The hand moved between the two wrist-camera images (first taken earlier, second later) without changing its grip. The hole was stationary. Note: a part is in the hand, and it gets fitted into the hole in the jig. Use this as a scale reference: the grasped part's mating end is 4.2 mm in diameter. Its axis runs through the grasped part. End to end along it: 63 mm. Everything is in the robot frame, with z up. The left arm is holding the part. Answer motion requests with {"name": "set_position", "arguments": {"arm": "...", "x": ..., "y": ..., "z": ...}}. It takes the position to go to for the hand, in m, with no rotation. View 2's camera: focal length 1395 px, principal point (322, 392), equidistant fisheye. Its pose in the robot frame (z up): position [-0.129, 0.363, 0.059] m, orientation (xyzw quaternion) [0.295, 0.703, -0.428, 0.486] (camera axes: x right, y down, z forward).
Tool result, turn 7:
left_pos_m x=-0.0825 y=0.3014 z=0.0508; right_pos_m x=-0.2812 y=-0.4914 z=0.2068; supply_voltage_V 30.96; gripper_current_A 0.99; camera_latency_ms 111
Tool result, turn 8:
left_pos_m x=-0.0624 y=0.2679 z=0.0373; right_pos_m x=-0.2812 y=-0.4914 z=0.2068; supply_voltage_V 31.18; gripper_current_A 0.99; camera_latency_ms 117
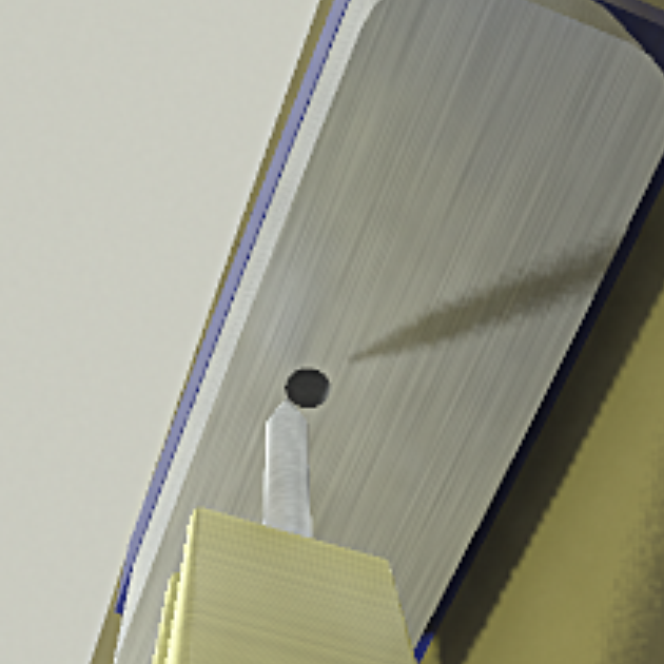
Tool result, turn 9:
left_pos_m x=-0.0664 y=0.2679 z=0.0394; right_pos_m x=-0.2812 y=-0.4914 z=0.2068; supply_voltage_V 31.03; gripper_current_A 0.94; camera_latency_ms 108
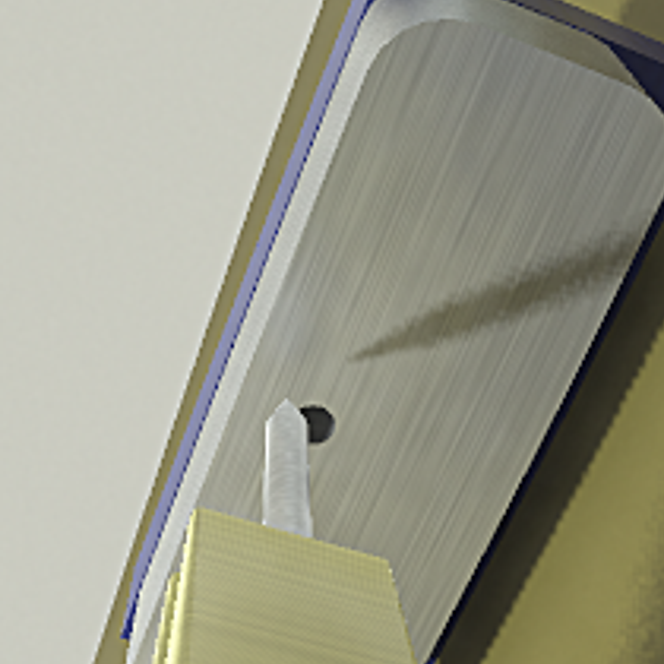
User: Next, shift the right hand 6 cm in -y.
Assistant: {"name": "set_position", "arguments": {"arm": "right", "x": -0.2812, "y": -0.5514, "z": 0.2068}}

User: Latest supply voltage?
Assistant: 31.03 V
